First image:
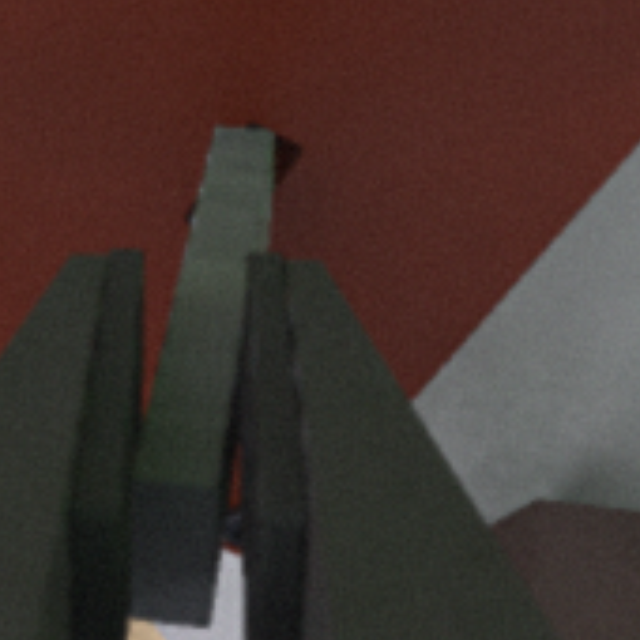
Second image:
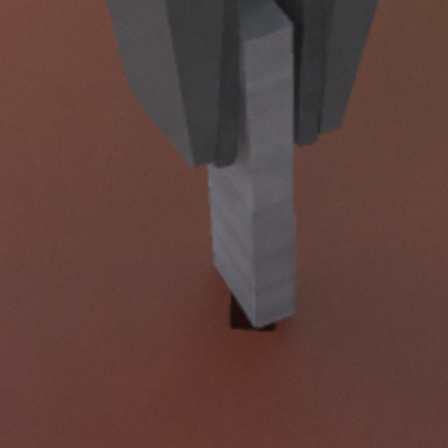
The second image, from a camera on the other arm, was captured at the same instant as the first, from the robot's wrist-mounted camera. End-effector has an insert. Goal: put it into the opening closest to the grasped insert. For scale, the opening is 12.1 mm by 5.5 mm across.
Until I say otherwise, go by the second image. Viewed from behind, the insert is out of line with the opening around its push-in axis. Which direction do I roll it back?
Clockwise
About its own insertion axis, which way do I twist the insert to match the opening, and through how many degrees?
Clockwise, through 28 degrees.
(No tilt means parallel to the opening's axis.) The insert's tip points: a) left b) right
b
